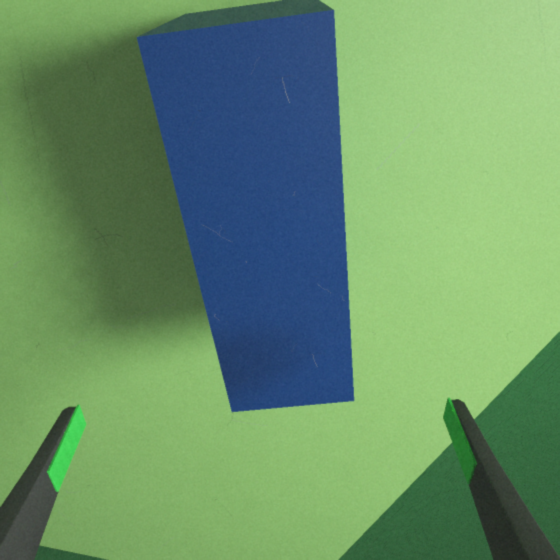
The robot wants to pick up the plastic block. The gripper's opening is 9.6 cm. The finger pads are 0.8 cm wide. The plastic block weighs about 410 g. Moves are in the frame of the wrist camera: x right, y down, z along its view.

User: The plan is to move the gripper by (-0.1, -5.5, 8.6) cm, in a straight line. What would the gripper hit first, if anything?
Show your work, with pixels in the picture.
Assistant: Path of the gripper's tip: (264, 410) to (268, 234)
Height above the table: 11.3 cm to 1.1 cm
Nothing is in the way.
Answer: Nothing
